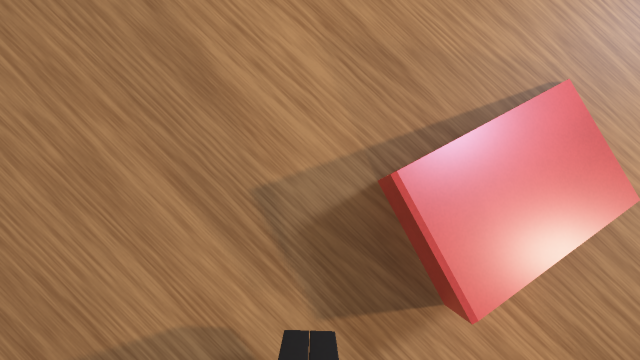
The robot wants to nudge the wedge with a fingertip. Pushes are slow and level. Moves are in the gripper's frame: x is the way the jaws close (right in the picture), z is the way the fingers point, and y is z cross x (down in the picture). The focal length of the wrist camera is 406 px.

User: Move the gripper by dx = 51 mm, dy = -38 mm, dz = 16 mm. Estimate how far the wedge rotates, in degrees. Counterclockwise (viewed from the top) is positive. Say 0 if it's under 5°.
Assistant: 0

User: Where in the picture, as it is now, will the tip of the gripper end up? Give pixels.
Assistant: (488, 211)

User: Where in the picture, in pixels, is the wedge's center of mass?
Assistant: (491, 203)

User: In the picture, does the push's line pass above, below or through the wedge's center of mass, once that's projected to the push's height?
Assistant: Through it

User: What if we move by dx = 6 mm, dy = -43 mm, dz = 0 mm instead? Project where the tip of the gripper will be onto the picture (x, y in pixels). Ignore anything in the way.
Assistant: (336, 214)
